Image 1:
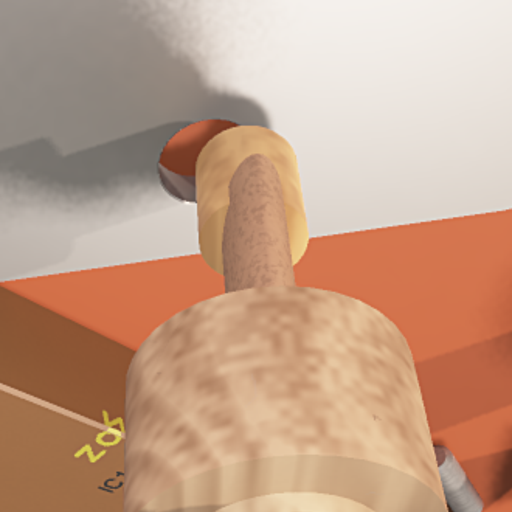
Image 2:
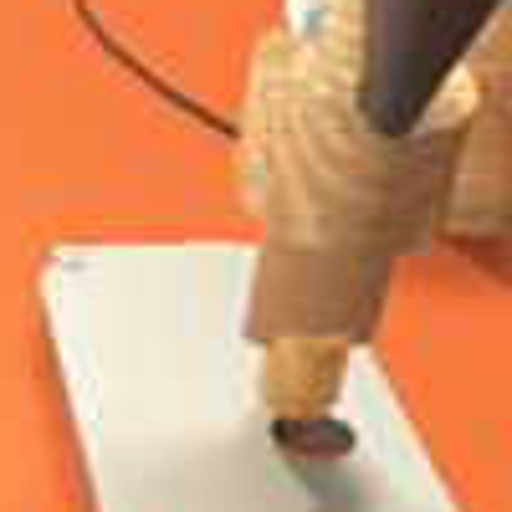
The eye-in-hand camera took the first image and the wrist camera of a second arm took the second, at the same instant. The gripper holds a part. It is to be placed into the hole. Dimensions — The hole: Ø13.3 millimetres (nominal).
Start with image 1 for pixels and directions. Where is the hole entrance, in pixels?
(208, 164)
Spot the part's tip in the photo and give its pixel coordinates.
(245, 166)
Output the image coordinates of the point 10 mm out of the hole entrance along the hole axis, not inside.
(224, 212)
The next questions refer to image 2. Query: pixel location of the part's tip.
(295, 392)
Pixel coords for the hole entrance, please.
(314, 433)
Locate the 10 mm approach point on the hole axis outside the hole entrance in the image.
(323, 376)
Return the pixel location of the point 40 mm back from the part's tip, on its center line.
(345, 171)
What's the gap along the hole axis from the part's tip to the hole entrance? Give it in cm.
0.48 cm
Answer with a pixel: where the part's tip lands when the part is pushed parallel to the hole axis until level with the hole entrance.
(291, 419)
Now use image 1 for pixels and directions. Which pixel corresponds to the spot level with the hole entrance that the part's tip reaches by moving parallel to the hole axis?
(237, 144)
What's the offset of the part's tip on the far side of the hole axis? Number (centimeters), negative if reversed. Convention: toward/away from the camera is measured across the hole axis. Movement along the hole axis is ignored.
-0.13
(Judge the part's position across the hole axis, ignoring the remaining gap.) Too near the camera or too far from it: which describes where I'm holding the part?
Too near the camera.
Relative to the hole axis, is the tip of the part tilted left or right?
right
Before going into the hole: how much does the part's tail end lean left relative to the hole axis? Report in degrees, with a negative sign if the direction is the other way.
9.3
